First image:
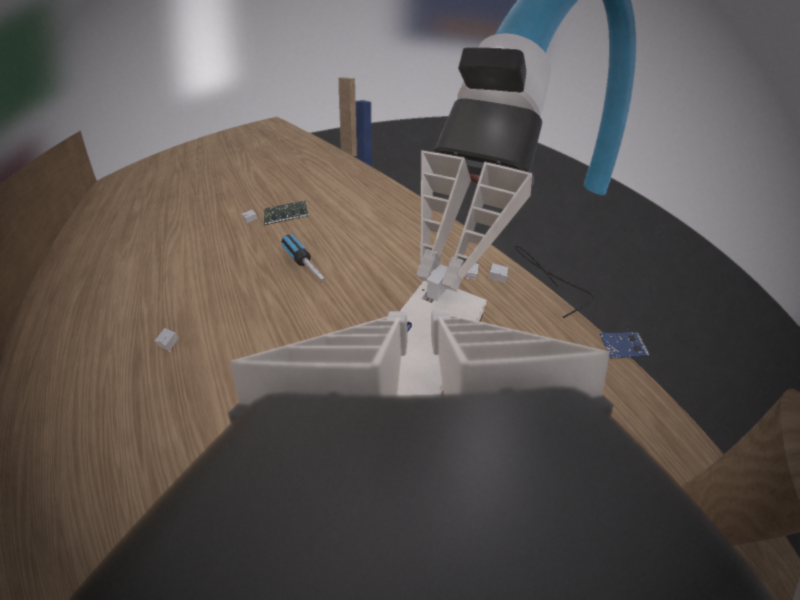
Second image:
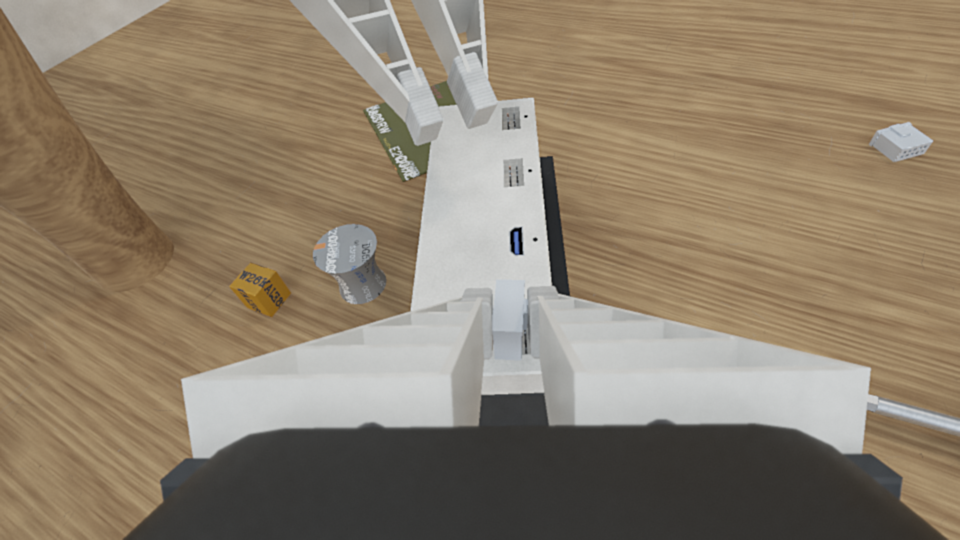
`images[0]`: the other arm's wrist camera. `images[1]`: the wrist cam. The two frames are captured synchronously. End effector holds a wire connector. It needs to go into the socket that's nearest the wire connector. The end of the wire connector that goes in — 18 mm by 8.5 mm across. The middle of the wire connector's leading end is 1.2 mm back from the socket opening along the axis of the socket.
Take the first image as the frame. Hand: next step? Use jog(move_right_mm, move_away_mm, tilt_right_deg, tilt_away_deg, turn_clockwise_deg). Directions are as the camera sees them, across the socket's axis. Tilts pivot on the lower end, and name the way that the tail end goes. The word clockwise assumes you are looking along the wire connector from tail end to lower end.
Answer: jog(-4.2, -1.6, 4, 1, -5)
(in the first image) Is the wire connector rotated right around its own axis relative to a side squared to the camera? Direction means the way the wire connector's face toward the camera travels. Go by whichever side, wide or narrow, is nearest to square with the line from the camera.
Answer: no
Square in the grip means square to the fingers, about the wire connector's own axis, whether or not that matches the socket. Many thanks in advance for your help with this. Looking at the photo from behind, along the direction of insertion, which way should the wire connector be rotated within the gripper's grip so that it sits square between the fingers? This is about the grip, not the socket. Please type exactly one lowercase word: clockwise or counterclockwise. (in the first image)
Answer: counterclockwise
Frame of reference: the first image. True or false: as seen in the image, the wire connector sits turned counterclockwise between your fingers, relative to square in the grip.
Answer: False
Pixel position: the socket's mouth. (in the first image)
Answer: [431, 293]
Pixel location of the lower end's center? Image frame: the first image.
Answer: [438, 291]
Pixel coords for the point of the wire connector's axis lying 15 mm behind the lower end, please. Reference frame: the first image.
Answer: [439, 276]
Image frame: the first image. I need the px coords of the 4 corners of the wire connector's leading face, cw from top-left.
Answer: [438, 282], [448, 286], [437, 301], [426, 296]
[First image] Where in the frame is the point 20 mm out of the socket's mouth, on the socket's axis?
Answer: [434, 272]
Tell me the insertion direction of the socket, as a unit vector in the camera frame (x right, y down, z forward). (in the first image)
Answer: [-0.03, 0.71, 0.70]
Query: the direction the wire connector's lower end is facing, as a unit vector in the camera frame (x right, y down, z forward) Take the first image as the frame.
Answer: [0.04, 0.70, 0.71]
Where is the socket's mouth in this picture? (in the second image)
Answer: [520, 330]
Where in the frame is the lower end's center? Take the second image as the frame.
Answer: [509, 336]
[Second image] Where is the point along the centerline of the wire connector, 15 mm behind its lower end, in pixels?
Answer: [508, 308]
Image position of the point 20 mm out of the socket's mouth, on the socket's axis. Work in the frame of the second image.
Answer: [516, 295]
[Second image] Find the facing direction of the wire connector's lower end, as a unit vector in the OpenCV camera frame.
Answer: [0.06, 0.66, 0.75]
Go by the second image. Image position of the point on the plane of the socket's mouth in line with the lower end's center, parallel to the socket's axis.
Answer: [510, 338]
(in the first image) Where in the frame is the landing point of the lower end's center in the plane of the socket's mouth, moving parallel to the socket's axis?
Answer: [437, 292]
